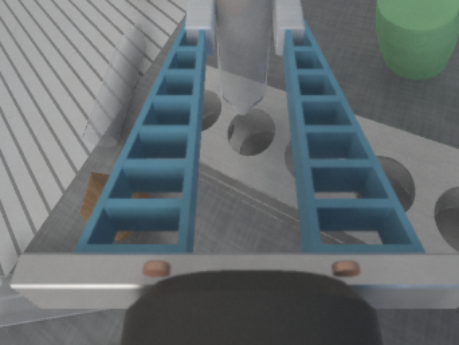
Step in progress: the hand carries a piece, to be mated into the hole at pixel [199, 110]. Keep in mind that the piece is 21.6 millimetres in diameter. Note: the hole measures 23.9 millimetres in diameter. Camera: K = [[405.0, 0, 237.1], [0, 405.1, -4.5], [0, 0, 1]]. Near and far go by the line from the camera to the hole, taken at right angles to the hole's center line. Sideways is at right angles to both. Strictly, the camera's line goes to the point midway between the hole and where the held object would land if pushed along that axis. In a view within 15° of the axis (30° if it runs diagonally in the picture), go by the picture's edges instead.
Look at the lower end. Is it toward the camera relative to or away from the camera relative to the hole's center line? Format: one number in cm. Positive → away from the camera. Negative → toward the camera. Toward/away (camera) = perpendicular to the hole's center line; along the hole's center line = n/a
-1.7

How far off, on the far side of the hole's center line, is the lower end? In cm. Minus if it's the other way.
-1.7

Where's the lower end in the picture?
[242, 110]

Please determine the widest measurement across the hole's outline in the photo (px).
47 px

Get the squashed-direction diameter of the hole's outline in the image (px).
38 px

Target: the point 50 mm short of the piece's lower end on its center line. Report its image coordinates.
[243, 42]

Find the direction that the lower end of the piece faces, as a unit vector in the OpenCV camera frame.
[0.00, 0.74, 0.67]

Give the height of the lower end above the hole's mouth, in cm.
0.4 cm

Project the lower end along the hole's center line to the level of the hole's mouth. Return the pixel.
[244, 114]

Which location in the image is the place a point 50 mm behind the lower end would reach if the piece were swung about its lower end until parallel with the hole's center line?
[210, 51]
